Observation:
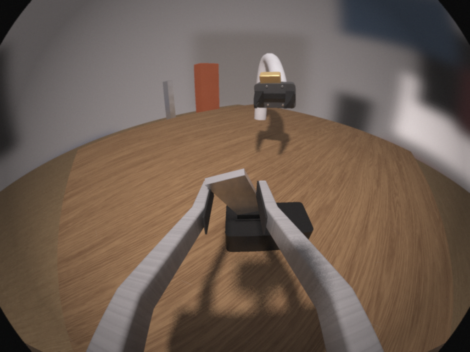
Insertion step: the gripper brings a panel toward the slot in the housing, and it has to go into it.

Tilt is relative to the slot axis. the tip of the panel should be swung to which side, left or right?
left
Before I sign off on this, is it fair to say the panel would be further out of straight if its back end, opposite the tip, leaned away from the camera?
No
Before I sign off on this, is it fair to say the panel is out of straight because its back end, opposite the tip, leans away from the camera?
No
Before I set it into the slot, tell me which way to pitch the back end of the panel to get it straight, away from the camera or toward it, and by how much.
Away from the camera by 30°
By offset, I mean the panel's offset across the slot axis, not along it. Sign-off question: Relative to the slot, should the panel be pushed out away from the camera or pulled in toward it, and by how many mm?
Out away from the camera, 15 mm
